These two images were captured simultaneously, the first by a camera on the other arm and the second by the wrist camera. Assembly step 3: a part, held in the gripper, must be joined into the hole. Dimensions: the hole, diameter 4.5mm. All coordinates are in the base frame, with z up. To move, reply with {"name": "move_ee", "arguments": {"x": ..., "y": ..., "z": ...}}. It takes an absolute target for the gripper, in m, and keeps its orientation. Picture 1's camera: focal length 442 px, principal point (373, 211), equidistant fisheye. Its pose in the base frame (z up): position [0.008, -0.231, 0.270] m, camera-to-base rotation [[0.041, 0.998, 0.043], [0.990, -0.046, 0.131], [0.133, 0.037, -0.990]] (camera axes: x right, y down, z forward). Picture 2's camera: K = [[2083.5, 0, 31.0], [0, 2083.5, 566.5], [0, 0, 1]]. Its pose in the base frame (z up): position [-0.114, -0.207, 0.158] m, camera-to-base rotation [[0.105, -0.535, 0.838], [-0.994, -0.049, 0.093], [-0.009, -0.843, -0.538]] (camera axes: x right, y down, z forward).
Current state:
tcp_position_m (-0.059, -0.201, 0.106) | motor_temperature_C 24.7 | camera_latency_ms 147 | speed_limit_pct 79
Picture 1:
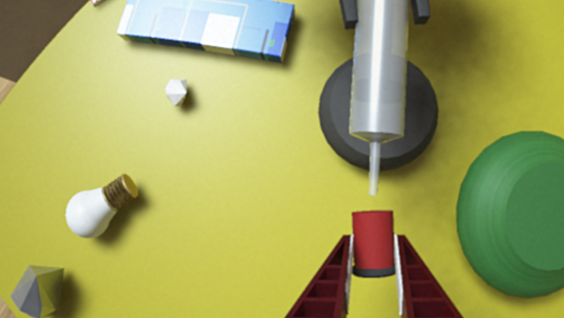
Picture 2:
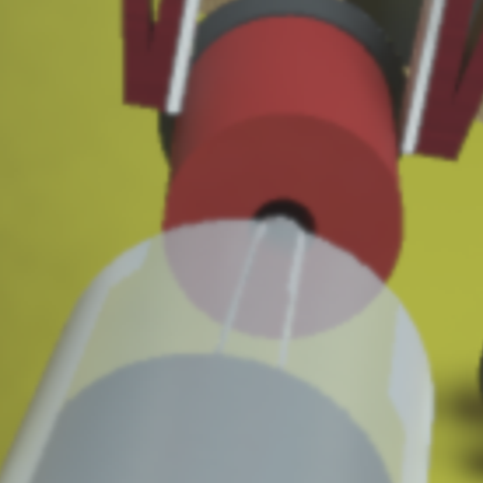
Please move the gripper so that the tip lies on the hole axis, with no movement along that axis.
{"name": "move_ee", "arguments": {"x": -0.059, "y": -0.201, "z": 0.104}}
